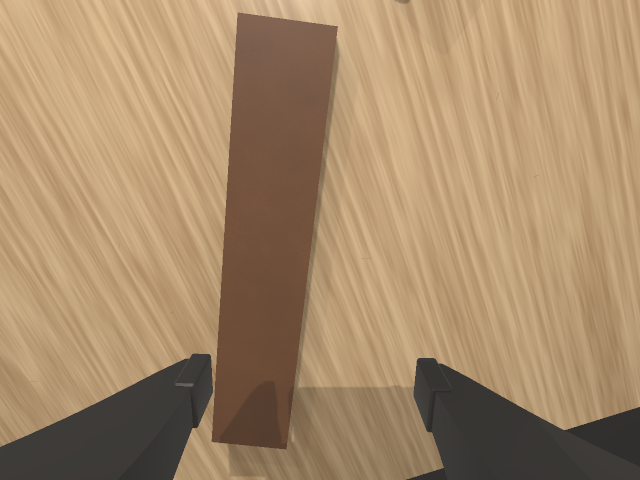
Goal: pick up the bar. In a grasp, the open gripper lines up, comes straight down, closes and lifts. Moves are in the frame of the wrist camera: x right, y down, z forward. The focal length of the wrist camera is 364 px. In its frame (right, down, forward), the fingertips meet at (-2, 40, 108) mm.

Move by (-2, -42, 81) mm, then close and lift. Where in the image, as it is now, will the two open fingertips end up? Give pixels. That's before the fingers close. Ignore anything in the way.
(254, 235) and (369, 237)

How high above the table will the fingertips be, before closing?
10 mm

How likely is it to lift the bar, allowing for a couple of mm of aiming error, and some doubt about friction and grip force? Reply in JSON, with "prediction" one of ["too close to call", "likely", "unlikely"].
{"prediction": "unlikely"}

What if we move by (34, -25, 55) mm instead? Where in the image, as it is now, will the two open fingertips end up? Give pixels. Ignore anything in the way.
(324, 271) and (457, 274)

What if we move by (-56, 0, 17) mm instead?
(64, 355) and (239, 358)

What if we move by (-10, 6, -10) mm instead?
(165, 407) and (387, 411)

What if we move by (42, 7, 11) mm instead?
(352, 384) and (535, 387)

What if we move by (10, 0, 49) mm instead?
(268, 331) and (407, 334)

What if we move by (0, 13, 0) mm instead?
(212, 418) and (414, 422)

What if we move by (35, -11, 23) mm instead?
(327, 319) and (493, 323)
